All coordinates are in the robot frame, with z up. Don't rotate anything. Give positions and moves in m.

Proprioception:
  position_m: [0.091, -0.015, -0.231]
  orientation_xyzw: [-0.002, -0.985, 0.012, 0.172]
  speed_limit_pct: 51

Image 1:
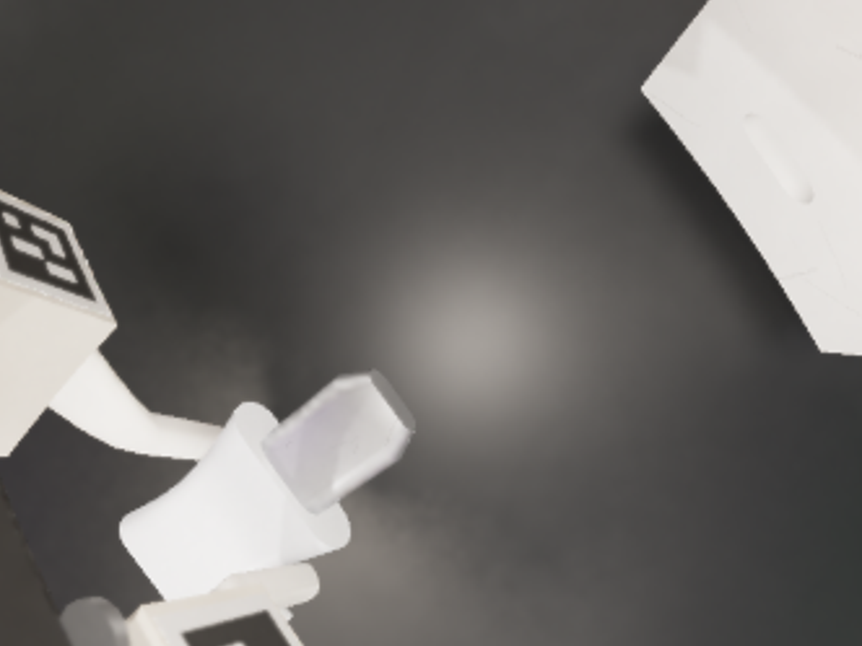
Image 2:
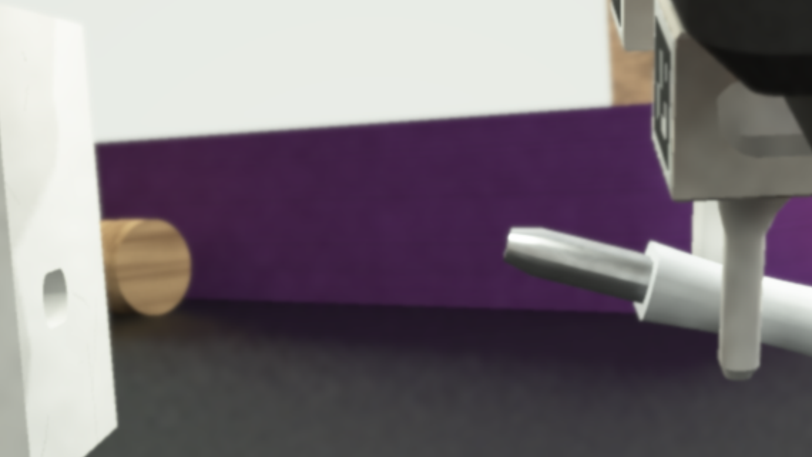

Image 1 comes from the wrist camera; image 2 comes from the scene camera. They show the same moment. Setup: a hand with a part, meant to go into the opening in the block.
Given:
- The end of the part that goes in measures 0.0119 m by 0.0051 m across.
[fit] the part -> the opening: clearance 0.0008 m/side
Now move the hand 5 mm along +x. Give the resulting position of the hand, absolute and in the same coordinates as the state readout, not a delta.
[0.096, -0.015, -0.231]
